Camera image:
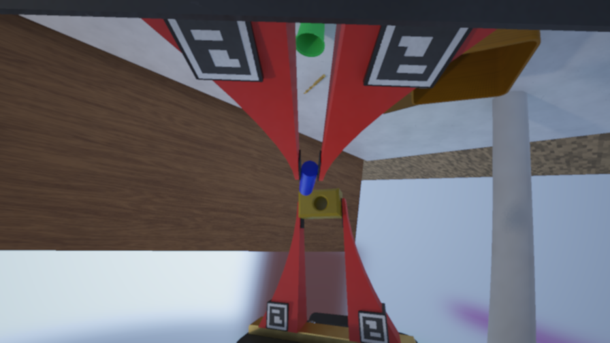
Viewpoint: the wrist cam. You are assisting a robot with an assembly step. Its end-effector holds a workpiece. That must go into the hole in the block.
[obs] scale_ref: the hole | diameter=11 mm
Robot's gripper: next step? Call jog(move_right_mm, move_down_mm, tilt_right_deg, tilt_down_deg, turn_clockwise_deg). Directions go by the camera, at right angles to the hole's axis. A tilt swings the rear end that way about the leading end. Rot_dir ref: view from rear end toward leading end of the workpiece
jog(7.0, 8.4, -22, 4, 0)
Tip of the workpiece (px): (306, 189)
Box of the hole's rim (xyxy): [313, 195, 327, 210]
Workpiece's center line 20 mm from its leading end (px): (307, 179)
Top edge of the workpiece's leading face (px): (305, 182)
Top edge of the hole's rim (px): (319, 195)
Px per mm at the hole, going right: 1.3
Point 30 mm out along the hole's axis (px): (307, 195)
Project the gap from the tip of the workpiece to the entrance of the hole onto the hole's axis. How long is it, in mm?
Unclear at this size: probably 8 to 25 mm. A closer look would help.
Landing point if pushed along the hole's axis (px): (311, 192)
